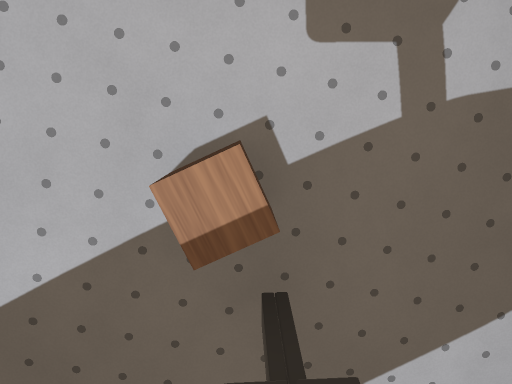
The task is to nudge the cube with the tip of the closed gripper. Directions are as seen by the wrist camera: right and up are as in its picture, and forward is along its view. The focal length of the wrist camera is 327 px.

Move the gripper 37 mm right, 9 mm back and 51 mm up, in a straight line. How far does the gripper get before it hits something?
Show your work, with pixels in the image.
Path of the gripper's tip: (274, 307) to (387, 162)
Height above the table: 9 mm to 9 mm
Nothing is in the way.
Answer: All the way
